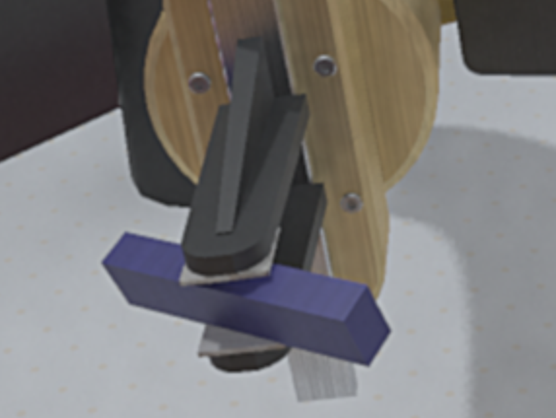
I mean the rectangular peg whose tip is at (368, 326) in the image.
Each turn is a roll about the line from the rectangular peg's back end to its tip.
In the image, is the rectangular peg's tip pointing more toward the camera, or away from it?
toward
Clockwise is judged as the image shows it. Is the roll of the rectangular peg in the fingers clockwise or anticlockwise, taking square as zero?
anticlockwise
